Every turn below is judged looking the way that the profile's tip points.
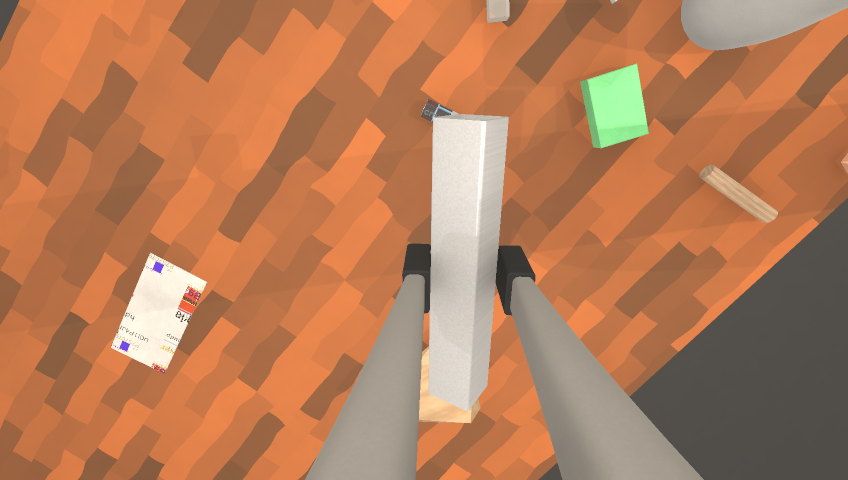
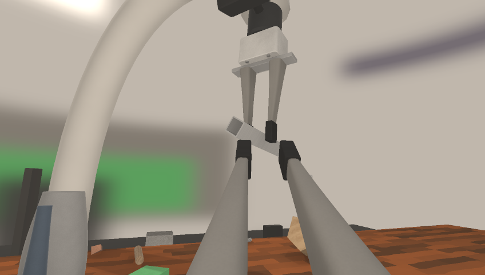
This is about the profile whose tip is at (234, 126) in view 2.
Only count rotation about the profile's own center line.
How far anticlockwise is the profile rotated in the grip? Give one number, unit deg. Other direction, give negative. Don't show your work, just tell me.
31
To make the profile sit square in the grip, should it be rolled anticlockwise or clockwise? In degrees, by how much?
31° clockwise
